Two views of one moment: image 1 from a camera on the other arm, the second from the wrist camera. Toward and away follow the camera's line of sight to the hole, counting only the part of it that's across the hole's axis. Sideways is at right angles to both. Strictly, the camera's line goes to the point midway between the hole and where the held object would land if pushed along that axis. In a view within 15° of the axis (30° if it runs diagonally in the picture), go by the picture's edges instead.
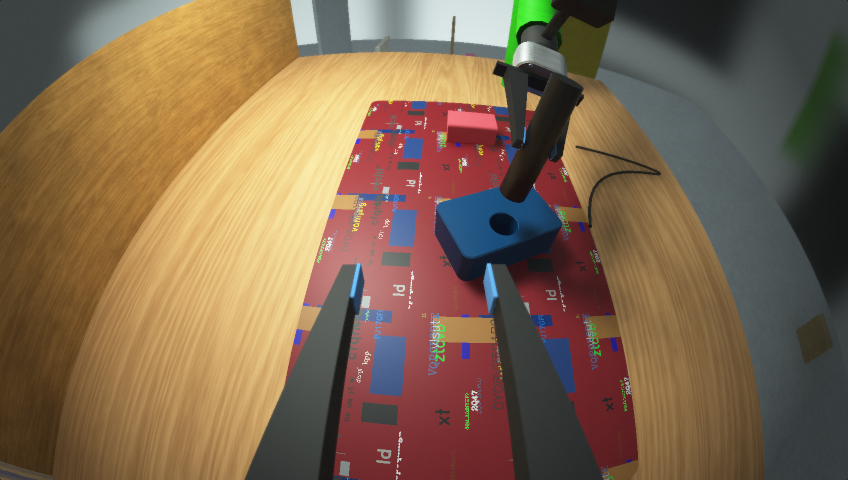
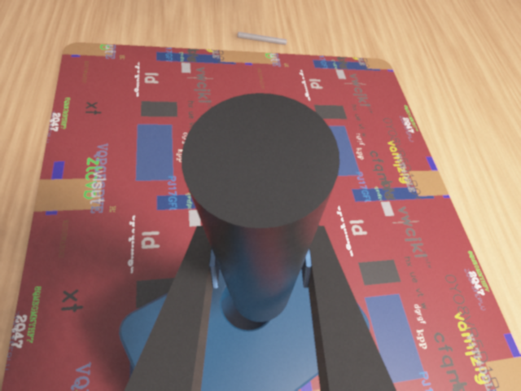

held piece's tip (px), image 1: (512, 192)
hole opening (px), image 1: (504, 223)
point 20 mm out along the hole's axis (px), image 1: (508, 210)
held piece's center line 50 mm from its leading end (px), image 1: (533, 153)
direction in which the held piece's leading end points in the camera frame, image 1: [-0.20, 0.63, 0.75]
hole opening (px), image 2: (248, 301)
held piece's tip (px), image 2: (260, 291)
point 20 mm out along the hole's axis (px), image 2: (253, 292)
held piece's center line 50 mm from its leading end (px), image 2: (260, 264)
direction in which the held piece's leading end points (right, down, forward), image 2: [0.00, 0.44, 0.90]
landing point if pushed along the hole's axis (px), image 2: (248, 310)
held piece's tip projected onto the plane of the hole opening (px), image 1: (504, 220)
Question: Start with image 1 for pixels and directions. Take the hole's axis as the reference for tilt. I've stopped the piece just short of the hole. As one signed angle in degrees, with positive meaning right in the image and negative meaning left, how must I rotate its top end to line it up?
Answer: -9°
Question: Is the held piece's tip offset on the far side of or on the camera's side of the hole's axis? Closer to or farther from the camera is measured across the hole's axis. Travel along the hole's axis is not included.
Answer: far side
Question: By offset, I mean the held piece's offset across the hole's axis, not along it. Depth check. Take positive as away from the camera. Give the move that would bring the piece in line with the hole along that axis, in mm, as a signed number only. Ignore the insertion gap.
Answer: -5
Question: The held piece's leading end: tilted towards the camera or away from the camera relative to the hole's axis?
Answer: towards
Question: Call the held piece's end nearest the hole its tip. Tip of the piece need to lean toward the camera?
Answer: No
